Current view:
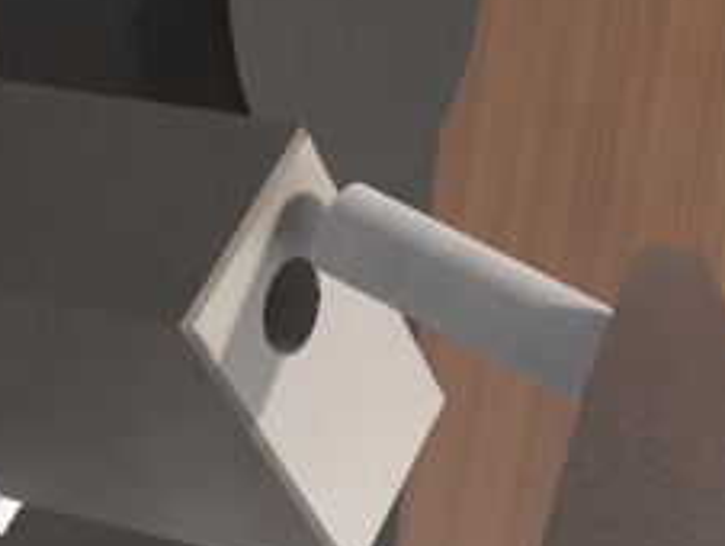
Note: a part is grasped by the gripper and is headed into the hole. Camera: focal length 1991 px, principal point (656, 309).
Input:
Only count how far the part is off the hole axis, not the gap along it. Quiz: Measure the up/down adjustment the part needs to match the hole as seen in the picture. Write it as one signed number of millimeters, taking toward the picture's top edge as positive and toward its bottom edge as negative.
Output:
-7.0 mm
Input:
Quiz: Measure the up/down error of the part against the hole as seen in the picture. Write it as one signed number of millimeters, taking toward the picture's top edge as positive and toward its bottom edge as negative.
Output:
+7.0 mm
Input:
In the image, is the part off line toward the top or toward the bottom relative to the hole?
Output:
Toward the top
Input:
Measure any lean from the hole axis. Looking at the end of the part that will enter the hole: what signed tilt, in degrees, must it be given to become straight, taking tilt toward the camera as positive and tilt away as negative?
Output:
-7°
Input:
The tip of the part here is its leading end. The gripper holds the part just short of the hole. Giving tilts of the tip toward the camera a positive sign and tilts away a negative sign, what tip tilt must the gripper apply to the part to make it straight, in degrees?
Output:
-7°
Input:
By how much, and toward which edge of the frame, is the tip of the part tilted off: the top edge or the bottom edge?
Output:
16° toward the top edge
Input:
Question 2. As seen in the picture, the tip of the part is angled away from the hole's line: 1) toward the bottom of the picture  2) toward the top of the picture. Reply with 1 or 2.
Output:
2
